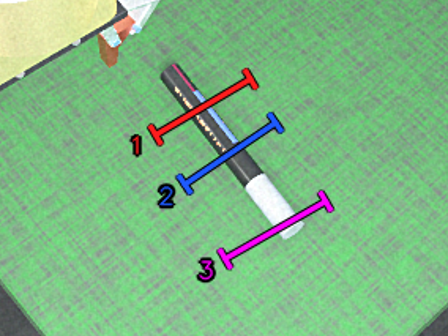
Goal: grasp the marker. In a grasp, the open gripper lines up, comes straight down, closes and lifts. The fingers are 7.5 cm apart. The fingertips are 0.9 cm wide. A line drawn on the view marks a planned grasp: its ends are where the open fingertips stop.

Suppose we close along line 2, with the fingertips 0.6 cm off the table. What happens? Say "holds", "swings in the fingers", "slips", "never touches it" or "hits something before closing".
holds
